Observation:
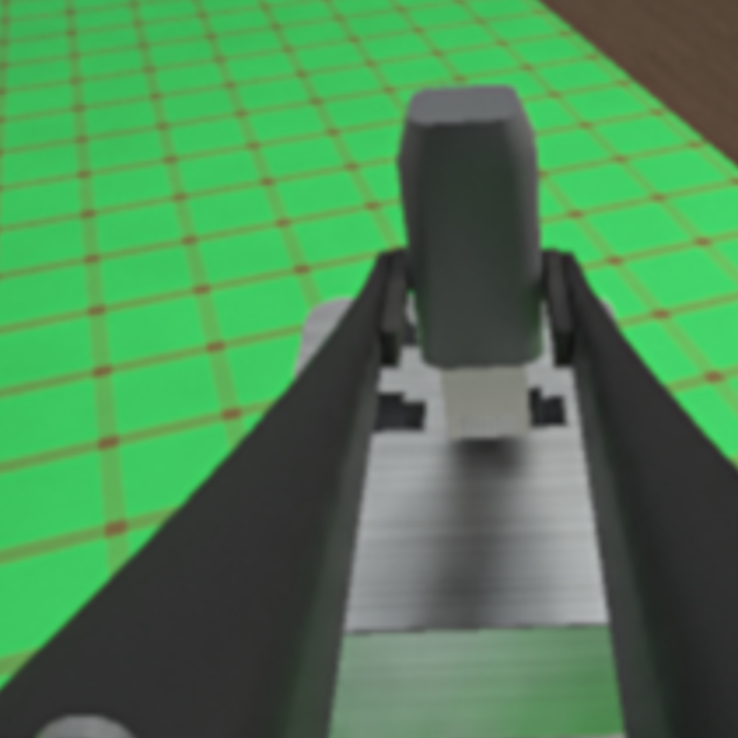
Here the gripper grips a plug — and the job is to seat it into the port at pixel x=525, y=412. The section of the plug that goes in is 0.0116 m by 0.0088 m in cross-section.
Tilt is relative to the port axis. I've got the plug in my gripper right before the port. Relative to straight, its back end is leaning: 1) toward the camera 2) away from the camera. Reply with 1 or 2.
1
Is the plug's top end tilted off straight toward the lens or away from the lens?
Toward the lens, 4 degrees.
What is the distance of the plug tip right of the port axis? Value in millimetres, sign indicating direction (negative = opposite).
-5.4
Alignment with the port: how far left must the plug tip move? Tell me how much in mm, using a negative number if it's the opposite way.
-5.4
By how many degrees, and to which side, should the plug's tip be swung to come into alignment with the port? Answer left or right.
2 degrees, left
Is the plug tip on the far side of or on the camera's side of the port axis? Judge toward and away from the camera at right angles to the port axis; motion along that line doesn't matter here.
Camera's side
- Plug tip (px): [488, 421]
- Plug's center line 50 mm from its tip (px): [464, 114]
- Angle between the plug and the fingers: 76°
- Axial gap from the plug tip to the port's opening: 2.9 mm
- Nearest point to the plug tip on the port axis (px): [525, 397]
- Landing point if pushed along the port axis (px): [489, 436]
